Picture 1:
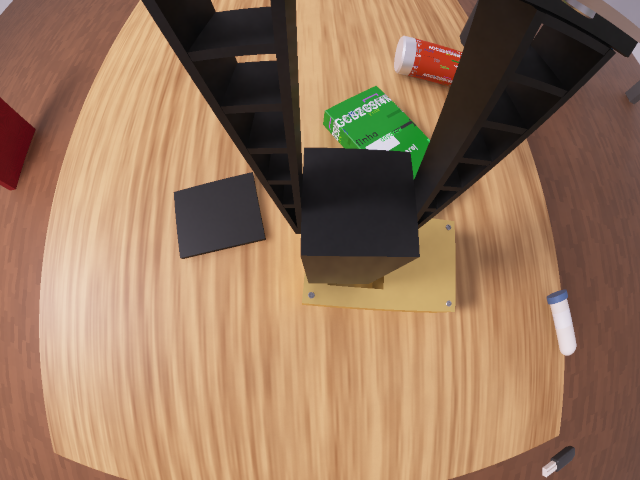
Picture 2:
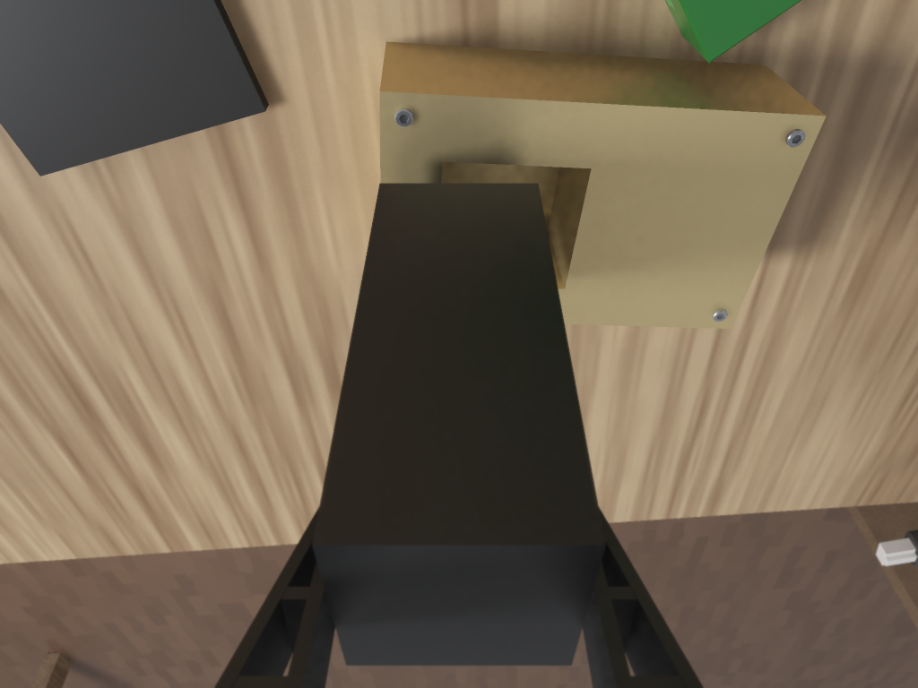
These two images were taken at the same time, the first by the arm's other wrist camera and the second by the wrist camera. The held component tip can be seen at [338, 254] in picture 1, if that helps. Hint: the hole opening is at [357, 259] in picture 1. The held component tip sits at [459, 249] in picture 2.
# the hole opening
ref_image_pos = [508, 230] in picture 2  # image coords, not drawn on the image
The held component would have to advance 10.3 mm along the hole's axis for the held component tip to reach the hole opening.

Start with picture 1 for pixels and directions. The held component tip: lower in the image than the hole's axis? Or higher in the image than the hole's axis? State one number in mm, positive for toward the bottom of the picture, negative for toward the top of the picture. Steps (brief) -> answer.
Tip at [338, 254], hole at [357, 259]
Gap along the axis ≈ 10.3 mm
Pushed straight in, it lands at [337, 257]
Its miss has a component of 1.9 px toward the top of the picture
Scale that way ≈ 1.52 px/mm
Offset = 1.9 / 1.52 = 1.2 mm
Final answer: -1.2
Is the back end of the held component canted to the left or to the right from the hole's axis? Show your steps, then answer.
Tip at [338, 254]
50 mm back along its center line: [347, 233]
If it were straight, that would be at [351, 231]
The difference has a component of 4.8 px to the left
At about 2.21 px/mm, that's 4.8 / 2.21 = 2.2 mm
Its back end leans asin(2.2 / 50) = 3° that way, so its tip points to the right
Final answer: left
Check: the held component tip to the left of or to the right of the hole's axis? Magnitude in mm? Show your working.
Tip at [338, 254], hole at [357, 259]
Gap along the axis ≈ 10.3 mm
Pushed straight in, it lands at [337, 257]
Its miss has a component of 20.5 px to the left
Scale that way ≈ 1.53 px/mm
Offset = 20.5 / 1.53 = 13.4 mm
Final answer: 13.4 mm left
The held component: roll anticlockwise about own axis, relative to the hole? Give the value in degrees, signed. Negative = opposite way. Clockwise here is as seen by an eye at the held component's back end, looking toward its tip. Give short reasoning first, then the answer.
Across its tip, its midline runs from [309, 253] to [368, 254]
Matched to the hole, that would run from [309, 251] to [368, 256]
So it's rolled about 4° anticlockwise
Final answer: 4
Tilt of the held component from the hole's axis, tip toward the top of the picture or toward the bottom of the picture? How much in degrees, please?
1° up
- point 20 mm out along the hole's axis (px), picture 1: [363, 253]
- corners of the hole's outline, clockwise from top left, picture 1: [331, 229], [385, 234], [383, 289], [327, 285]
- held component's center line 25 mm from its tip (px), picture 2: [459, 313]
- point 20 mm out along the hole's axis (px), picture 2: [516, 274]
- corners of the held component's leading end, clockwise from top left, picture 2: [379, 183], [538, 183], [527, 306], [390, 306]
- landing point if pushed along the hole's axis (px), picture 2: [457, 227]
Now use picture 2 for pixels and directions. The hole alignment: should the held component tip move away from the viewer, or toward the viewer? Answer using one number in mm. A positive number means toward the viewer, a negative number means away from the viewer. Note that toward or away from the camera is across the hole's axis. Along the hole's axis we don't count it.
-3.0
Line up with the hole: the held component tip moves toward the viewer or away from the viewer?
away
